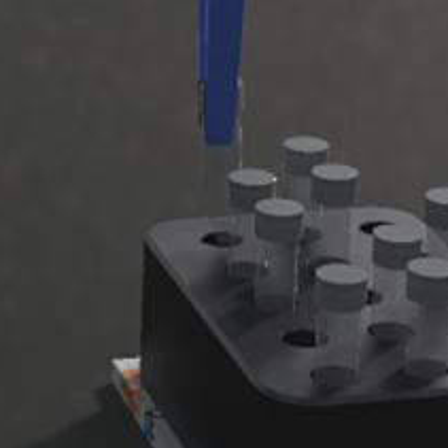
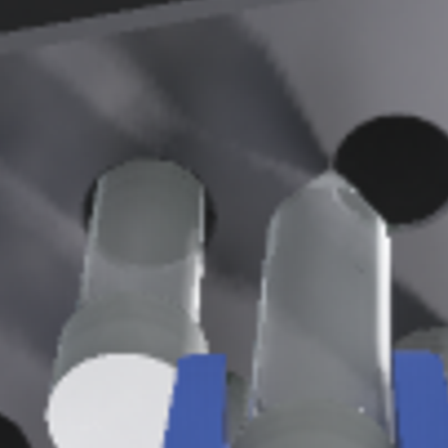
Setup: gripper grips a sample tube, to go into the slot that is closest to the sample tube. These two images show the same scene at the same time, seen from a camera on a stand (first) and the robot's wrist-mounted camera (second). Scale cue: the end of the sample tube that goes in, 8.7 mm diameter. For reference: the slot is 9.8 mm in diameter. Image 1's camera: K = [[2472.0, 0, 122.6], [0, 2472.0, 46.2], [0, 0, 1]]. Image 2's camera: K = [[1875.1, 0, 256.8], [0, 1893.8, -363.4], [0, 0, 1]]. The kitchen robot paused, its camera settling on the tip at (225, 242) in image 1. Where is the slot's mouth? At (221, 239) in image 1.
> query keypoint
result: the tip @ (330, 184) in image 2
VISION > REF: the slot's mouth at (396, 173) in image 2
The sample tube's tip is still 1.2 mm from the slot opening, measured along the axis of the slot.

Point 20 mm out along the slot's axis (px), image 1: (225, 157)
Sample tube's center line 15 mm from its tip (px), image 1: (223, 182)
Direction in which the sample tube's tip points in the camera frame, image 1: [0.04, 0.94, 0.34]
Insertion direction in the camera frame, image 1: [-0.03, 0.96, 0.28]
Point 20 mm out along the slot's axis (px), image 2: (412, 350)
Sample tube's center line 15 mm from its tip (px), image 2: (324, 299)
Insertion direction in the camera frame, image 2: [0.02, -0.31, 0.95]
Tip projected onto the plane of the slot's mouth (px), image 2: (330, 175)
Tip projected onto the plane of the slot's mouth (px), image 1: (224, 247)
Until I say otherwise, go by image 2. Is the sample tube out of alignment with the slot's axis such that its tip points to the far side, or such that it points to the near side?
Far side
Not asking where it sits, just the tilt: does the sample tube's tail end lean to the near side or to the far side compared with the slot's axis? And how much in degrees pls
Near side, 5°
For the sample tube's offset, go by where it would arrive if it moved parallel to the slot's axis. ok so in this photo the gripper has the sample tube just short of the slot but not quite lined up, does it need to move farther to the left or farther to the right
farther to the right
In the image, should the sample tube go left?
No
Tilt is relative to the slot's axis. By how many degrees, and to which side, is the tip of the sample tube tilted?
3° to the right
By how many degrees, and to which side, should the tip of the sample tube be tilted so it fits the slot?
3° to the left
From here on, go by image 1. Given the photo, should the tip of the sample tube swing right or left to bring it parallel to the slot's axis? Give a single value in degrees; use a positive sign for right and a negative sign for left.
-4
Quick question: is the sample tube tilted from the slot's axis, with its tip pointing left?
No
